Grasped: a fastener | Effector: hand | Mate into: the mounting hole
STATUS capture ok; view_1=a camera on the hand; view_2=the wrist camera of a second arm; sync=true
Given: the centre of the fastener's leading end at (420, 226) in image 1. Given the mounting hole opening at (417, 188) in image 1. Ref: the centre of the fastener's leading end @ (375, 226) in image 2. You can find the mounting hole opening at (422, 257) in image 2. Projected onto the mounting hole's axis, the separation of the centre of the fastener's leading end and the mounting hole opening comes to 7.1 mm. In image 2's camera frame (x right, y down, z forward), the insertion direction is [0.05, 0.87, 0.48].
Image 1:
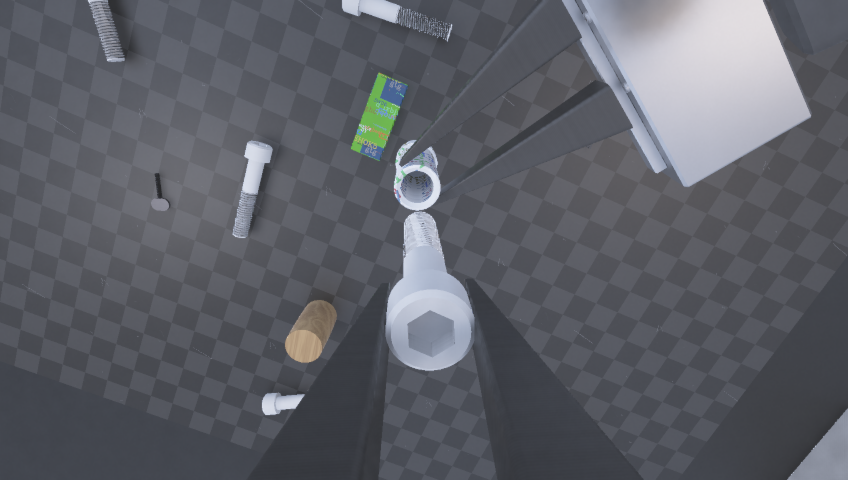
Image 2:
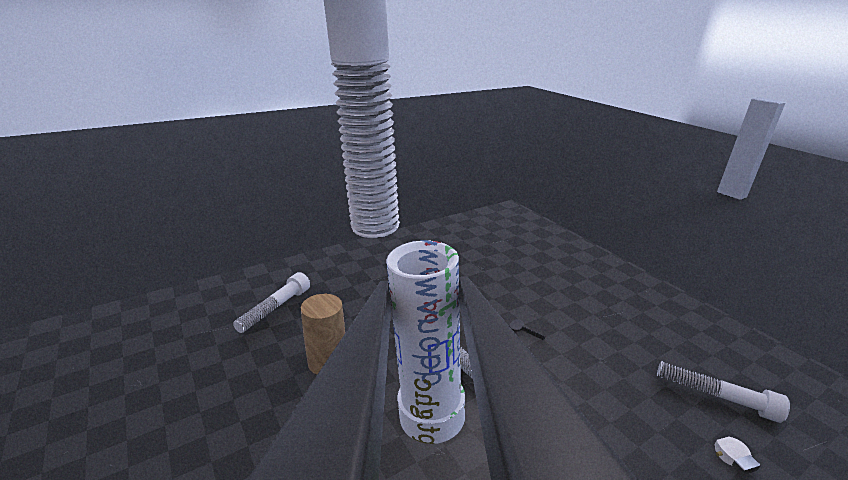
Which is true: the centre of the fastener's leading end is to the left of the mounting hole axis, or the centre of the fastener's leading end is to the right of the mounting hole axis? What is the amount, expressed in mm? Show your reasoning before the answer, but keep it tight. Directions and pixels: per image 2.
Tip at (375, 226), mounting hole at (422, 257)
Gap along the axis ≈ 7.1 mm
Pushed straight in, it lands at (377, 245)
Its miss has a component of 43.3 px to the left
Scale that way ≈ 3.08 px/mm
Offset = 43.3 / 3.08 = 14.1 mm
=> left, 14.1 mm
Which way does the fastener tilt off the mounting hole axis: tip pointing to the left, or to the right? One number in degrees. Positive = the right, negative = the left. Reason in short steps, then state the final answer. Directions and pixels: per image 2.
Tip at (375, 226)
50 mm back along its center line: (360, 64)
If it were straight, that would be at (356, 63)
The difference has a component of 4.9 px to the right
At about 3.71 px/mm, that's 4.9 / 3.71 = 1.3 mm
Its back end leans asin(1.3 / 50) = 1° that way, so its tip points to the left
=> -1
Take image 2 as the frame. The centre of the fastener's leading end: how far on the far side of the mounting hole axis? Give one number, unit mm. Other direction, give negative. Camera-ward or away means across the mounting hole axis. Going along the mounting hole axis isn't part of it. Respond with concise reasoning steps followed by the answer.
Image 2: tip at (375, 226), mounting hole at (422, 257)
Image 1: tip at (420, 226), mounting hole at (417, 188)
Let g be the gap along the axis, d the offset away from image 2's camera, and s the offset to the right in image 2
s ≈ -14.1 mm
In image 2 it looks 11.0 mm out along the axis: 0.86 g + 0.52 d + 0.03 s = 11.0
In image 1 it looks 0.8 mm across the axis (right is positive): -0.78 d - 0.63 s = 0.8
Solving: g = 7.0 mm, d = 10.4 mm
=> 10.4
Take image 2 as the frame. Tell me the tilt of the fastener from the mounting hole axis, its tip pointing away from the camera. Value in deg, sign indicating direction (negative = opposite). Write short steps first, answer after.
If it were straight, the fastener would be seen about 63° from end-on
It's seen about 61° from end-on
Its back end leans 63 - 61 = 2° nearer to the camera, so its tip points further from the camera
=> 2
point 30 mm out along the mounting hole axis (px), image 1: (417, 205)
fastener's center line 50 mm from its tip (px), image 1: (423, 263)
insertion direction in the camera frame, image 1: [-0.02, -0.35, 0.93]
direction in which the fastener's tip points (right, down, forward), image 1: [-0.04, -0.31, 0.95]
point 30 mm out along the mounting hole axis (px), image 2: (416, 166)
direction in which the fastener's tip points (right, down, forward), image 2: [0.02, 0.86, 0.52]
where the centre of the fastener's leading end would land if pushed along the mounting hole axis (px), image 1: (419, 222)
